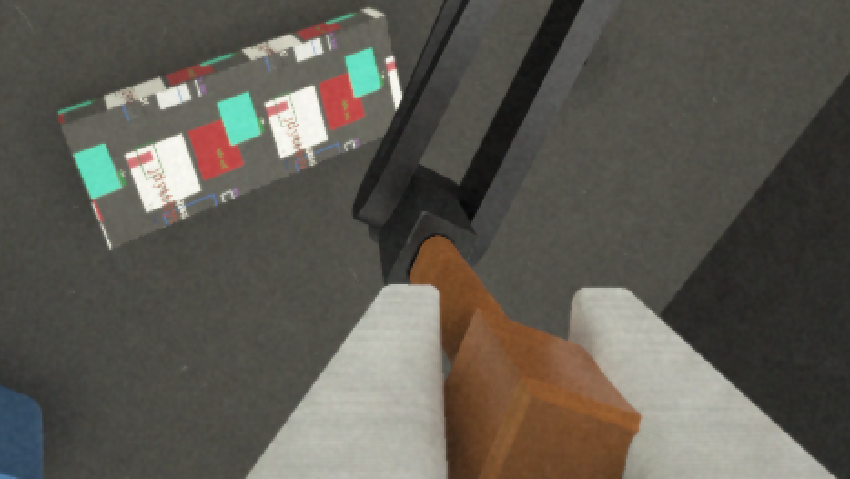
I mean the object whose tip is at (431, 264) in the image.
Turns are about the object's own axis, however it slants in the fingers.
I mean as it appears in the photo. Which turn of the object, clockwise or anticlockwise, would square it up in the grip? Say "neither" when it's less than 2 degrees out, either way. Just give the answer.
anticlockwise
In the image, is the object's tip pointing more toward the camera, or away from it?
away
